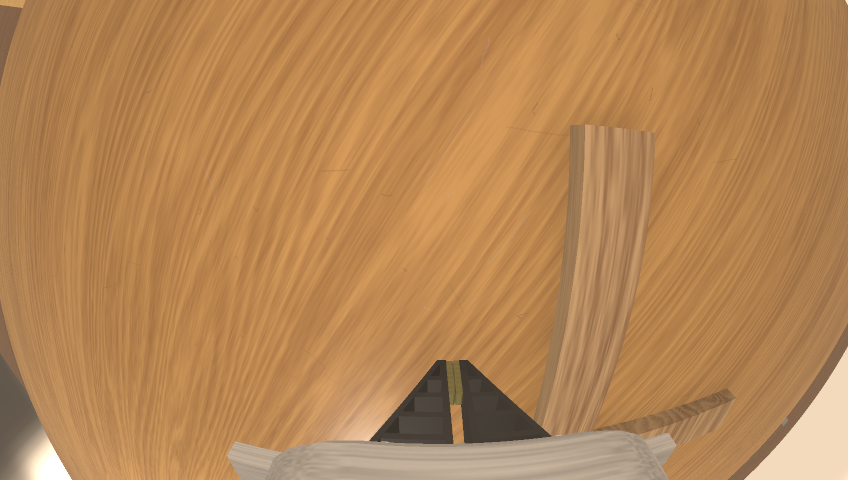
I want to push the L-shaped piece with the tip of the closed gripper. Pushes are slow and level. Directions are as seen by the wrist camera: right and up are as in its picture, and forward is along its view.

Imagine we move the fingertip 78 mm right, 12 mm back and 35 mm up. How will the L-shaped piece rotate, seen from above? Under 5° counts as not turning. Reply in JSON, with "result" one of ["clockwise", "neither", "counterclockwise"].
{"result": "clockwise"}

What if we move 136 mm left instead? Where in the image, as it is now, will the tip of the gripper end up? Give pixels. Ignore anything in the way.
(149, 337)

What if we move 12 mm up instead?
(452, 333)

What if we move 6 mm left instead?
(436, 366)
